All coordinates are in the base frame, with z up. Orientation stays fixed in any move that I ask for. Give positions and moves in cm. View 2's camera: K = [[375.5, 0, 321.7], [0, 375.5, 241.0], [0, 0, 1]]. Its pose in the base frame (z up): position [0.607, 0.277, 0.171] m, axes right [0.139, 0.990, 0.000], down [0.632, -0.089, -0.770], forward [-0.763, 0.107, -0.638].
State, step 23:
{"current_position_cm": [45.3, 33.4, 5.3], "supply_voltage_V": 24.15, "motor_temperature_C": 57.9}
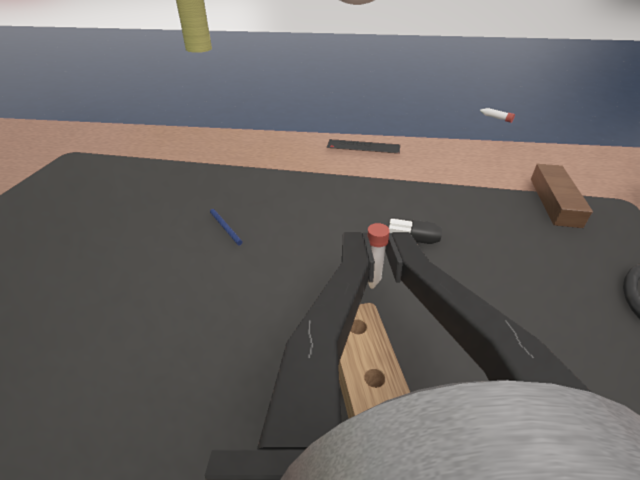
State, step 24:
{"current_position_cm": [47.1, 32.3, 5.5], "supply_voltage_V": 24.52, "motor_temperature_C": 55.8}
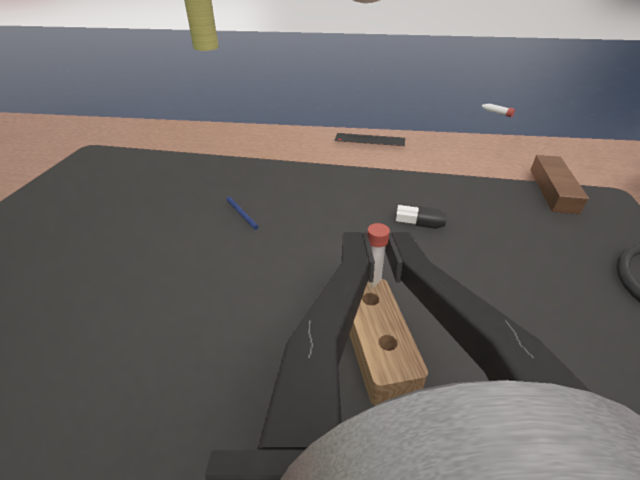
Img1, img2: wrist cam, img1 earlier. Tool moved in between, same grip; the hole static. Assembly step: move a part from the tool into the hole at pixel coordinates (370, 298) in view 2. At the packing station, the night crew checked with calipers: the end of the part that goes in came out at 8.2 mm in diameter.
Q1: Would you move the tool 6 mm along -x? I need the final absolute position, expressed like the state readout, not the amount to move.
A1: [46.5, 32.3, 5.5]

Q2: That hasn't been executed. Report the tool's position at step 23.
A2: [45.3, 33.4, 5.3]
